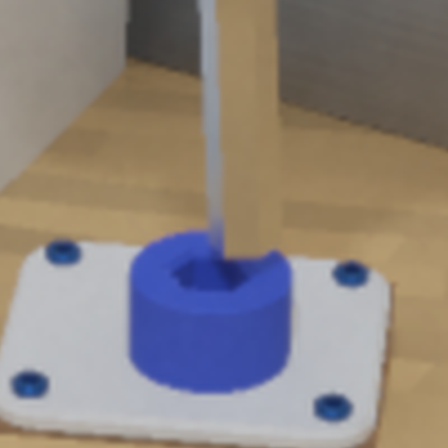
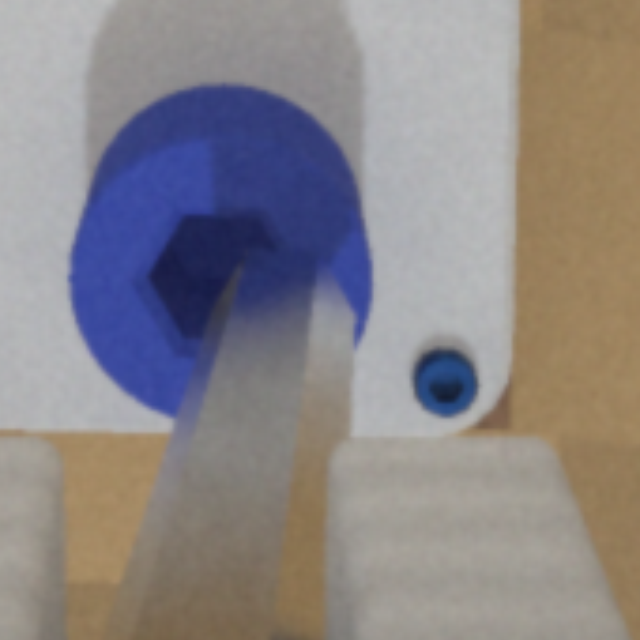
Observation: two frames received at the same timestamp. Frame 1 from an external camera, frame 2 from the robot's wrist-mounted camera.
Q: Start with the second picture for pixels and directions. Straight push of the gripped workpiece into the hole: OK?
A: No. Tilt the gripped workpiece's tail end 4° right and 7° away from the camera, pivoting on its tip. Shift the gripped workpiece 4.4 mm left. Then guide it straight in.
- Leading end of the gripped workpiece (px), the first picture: (245, 248)
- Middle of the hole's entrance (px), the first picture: (211, 269)
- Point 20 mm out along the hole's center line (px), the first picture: (215, 135)
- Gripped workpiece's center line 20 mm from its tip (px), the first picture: (241, 104)
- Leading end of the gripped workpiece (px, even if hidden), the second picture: (284, 309)
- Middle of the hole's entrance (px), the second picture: (220, 283)
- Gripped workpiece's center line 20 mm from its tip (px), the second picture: (263, 418)
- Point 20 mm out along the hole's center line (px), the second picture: (212, 424)
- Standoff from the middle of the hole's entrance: 3.7 mm
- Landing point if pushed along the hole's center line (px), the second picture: (283, 287)
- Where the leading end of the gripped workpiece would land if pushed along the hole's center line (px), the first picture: (244, 272)
